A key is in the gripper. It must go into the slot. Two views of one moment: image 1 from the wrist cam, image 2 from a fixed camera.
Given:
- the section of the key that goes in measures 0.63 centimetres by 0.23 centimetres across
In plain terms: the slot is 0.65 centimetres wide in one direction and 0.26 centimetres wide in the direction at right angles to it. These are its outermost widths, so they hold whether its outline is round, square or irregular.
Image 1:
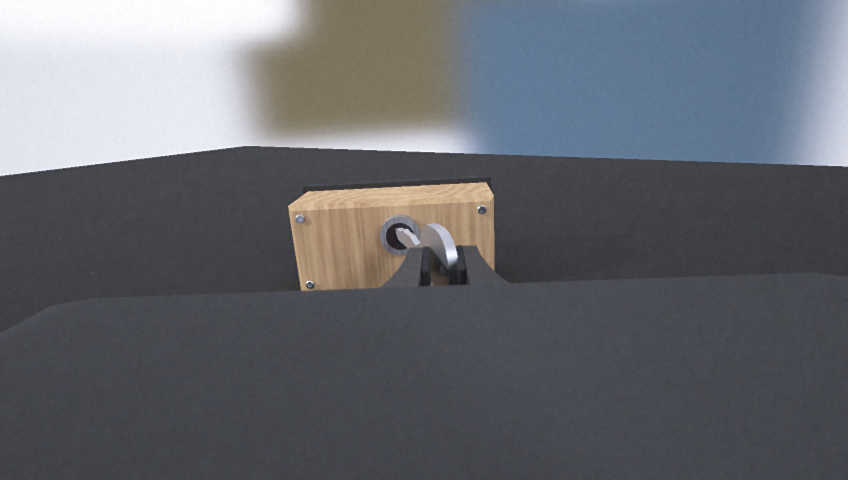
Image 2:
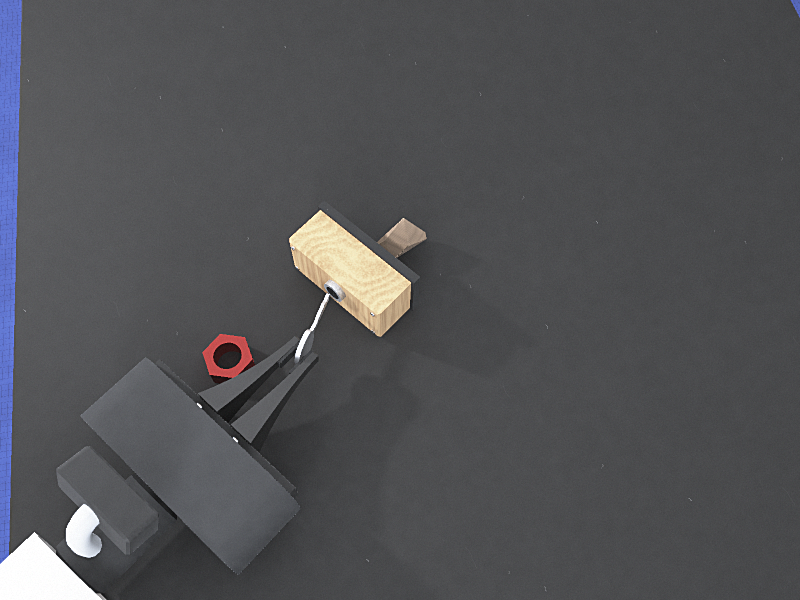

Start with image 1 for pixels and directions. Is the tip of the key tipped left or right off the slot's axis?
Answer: Left

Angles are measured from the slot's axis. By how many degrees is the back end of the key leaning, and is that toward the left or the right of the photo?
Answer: 21°, toward the right.

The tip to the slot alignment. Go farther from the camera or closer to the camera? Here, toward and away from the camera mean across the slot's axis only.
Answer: Farther

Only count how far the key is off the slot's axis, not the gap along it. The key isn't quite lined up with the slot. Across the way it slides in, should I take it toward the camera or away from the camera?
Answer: away
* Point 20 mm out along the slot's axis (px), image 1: (395, 251)
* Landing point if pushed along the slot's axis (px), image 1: (399, 227)
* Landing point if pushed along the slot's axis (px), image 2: (332, 290)
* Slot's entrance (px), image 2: (332, 293)
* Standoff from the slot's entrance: 4.2 mm
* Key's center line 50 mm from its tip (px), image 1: (444, 268)
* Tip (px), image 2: (328, 294)
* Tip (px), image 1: (398, 230)
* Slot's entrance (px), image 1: (399, 236)

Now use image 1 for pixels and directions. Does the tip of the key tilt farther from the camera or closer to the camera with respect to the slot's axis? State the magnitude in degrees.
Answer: Farther, 7°

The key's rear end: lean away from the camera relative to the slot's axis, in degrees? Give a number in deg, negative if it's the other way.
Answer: -7

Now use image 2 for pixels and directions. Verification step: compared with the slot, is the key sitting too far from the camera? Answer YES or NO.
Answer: NO

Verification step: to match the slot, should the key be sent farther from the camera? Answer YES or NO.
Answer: YES

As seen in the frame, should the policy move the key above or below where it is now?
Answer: Below

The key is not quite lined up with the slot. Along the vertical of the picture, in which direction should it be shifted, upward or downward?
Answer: Downward
